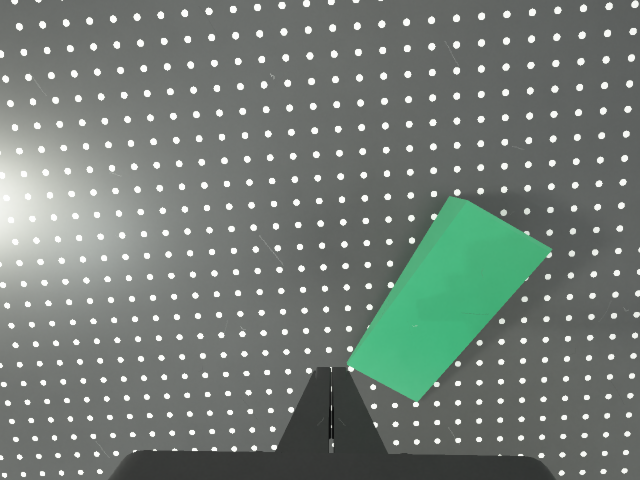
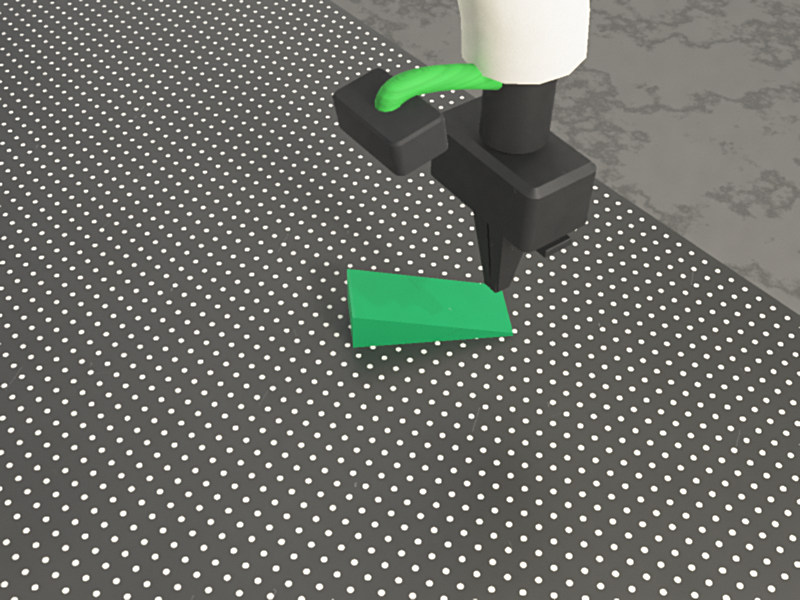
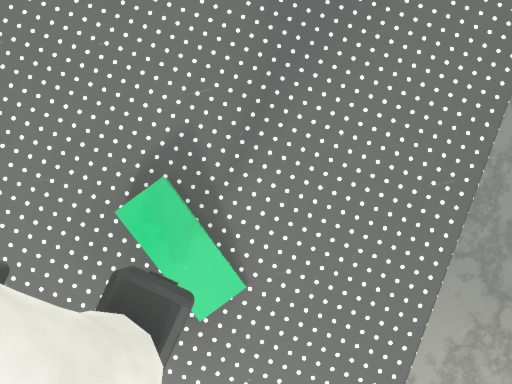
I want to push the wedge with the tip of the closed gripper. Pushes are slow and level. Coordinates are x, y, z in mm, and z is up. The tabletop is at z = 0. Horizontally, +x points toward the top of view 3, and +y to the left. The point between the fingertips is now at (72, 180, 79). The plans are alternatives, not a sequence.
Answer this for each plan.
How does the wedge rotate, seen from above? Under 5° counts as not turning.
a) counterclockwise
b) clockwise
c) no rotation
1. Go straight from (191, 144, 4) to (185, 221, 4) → a
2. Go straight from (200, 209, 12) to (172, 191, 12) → c
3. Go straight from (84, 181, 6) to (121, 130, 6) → a
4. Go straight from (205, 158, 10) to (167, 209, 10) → a
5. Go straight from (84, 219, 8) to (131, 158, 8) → a
